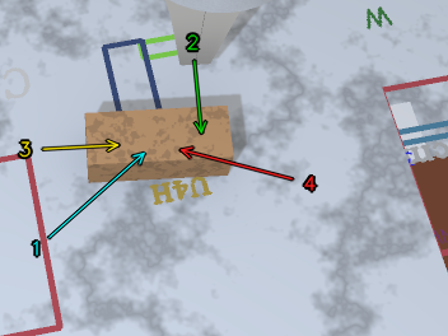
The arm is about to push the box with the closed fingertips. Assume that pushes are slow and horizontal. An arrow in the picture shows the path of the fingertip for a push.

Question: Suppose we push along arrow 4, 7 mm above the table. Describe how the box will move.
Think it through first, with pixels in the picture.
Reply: The push goes from [292, 179] to [181, 150].
In the picture, it goes mostly left.
The center of mass is at [157, 144].
The push's line passes through the center of mass.
Pushing left, through the center of mass, slides it with almost no turn.
Answer: It slides along with almost no turn.
